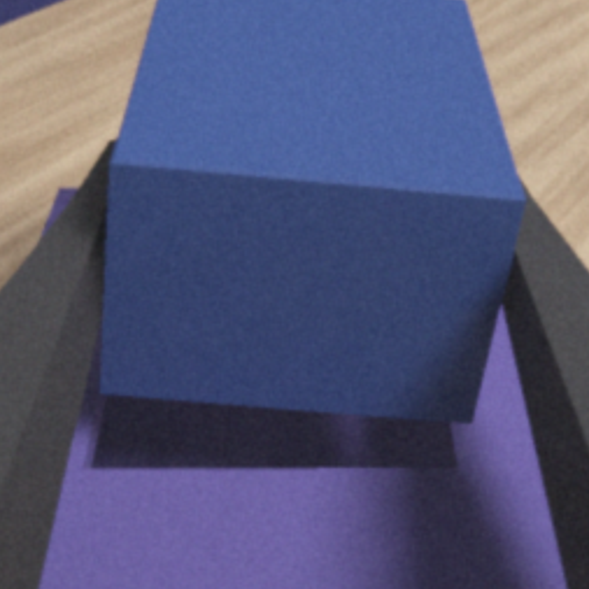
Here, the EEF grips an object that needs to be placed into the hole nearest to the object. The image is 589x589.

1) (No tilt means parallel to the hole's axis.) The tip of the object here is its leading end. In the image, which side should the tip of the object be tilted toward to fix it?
Right
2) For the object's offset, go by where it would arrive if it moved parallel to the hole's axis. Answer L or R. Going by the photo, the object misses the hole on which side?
R
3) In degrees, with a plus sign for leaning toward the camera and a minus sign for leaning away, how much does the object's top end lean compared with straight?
+4.5°
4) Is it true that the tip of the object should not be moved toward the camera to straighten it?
No
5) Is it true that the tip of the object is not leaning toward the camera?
Yes
